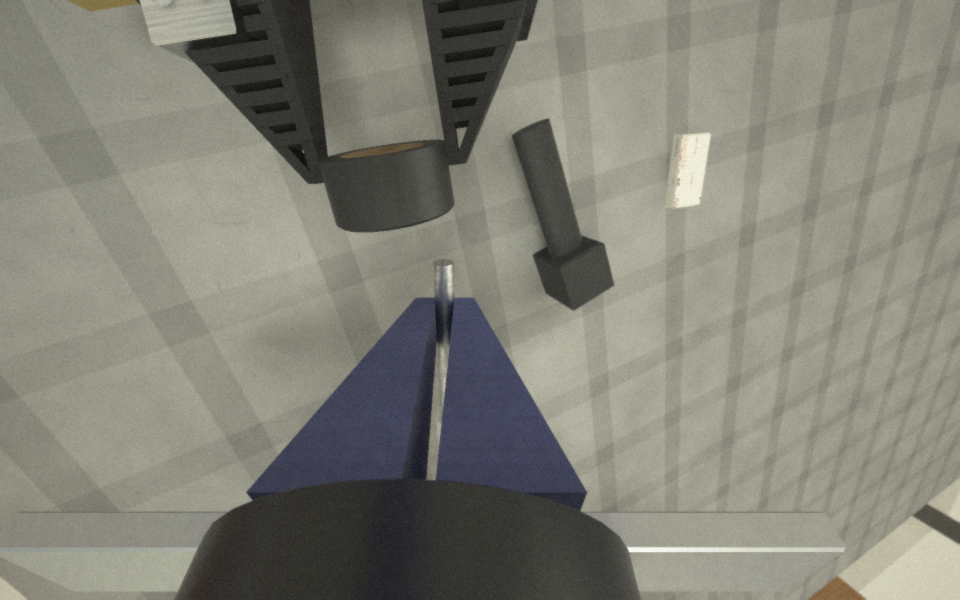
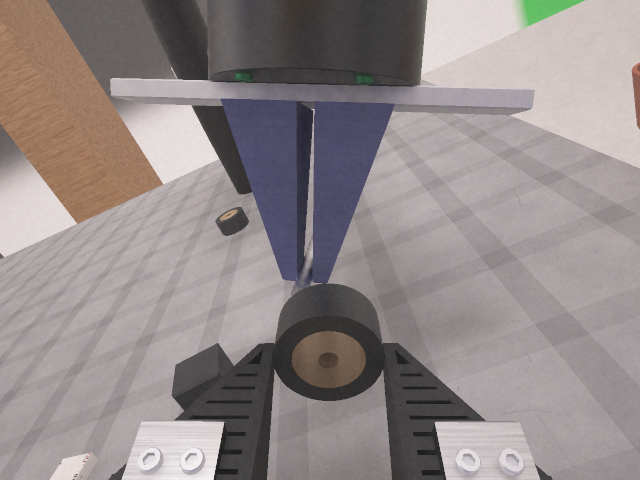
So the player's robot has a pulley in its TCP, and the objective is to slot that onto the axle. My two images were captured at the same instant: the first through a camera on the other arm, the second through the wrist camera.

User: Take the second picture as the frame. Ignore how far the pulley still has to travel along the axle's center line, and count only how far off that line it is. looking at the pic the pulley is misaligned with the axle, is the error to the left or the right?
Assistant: to the right
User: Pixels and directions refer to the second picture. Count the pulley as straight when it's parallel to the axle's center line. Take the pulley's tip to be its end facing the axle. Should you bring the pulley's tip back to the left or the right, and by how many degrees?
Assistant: The right, 7°
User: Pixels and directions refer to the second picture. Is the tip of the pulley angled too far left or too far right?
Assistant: Too far left
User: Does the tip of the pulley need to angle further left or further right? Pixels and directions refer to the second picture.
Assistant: Further right
